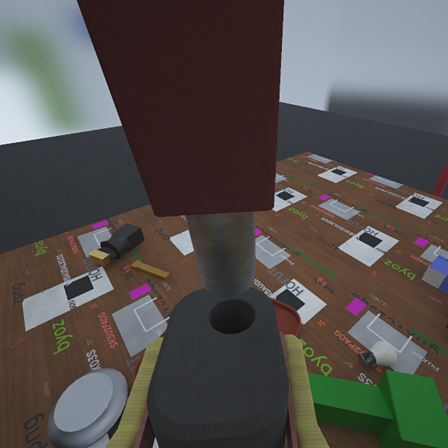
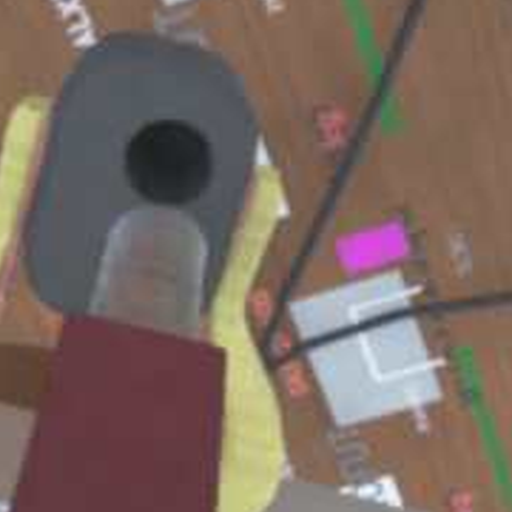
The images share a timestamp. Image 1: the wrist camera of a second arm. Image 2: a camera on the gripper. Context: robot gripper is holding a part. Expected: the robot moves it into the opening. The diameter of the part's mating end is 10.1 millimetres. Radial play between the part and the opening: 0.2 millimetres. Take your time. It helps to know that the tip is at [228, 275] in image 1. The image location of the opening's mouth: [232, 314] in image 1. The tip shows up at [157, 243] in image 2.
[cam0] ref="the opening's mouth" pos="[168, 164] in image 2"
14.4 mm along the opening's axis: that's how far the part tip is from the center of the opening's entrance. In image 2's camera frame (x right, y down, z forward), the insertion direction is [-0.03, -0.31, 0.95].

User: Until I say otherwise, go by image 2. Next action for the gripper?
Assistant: Tilt the part's rear end 5 degrees right and 16 degrees to the near side, pivoting on its tip. Move the part 1.0 mm right and 4.6 mm to the near side. Then guide it straight in.
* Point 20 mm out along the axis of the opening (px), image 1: [227, 237]
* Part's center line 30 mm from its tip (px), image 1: [206, 107]
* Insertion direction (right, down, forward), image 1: [0.01, 0.91, 0.42]
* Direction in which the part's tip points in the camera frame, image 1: [0.01, 0.74, 0.67]
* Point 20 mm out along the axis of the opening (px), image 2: [168, 219]
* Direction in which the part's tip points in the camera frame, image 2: [0.07, -0.56, 0.83]
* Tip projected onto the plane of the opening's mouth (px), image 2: [159, 201]
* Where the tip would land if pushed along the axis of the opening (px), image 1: [232, 330]
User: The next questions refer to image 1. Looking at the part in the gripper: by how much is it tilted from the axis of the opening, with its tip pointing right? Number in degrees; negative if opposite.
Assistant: 2
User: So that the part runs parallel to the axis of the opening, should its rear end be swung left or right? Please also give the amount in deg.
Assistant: Right, 2 degrees
